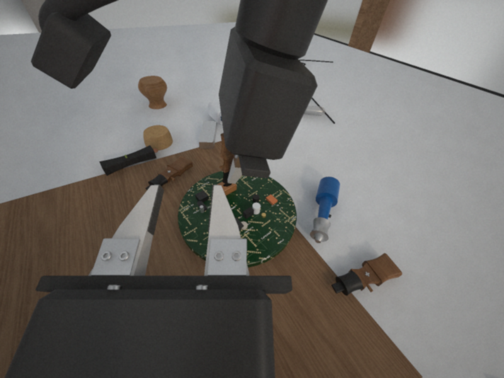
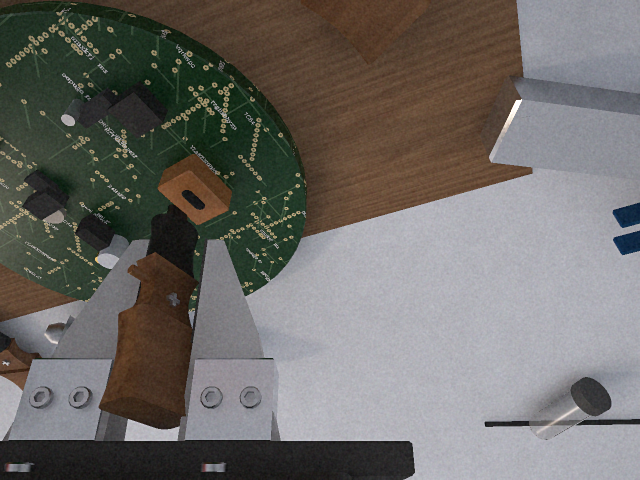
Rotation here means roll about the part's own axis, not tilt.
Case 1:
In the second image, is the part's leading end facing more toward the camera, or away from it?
Away

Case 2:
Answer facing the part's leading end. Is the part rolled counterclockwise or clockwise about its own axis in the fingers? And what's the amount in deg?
Clockwise, 30 deg

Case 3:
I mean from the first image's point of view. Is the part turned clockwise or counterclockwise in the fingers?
Counterclockwise
